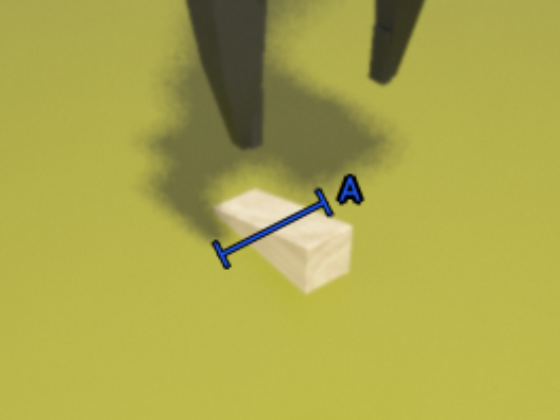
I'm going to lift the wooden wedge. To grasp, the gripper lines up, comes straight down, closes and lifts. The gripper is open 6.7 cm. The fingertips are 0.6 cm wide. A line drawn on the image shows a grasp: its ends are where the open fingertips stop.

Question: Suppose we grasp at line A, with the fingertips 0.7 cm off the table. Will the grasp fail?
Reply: No
